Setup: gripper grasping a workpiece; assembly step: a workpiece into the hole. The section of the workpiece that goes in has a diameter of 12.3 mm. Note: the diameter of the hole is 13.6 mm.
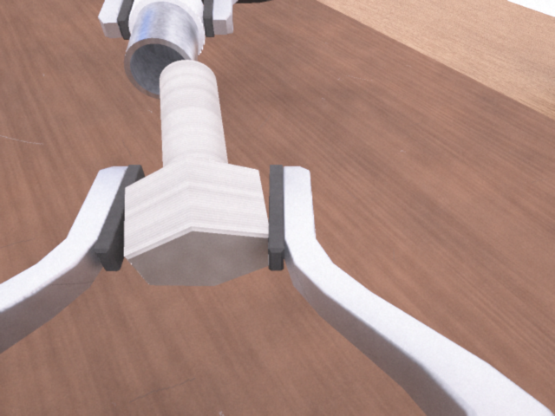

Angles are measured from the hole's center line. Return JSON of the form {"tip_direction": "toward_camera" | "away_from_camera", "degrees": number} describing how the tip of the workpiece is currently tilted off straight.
{"tip_direction": "toward_camera", "degrees": 6}
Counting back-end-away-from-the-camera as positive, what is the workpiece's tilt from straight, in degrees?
6 degrees
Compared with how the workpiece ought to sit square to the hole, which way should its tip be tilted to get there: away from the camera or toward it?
Away from the camera
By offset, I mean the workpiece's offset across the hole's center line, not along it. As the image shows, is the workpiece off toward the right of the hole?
Yes
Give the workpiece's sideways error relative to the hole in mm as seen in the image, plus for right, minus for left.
+6.4 mm
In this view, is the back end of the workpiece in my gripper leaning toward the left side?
No
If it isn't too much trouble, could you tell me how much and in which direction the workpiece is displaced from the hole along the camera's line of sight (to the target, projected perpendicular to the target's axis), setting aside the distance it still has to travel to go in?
3.4 mm toward the camera
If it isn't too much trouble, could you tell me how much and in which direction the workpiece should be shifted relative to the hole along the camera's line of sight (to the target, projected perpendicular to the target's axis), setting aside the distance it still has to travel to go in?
3.4 mm away from the camera
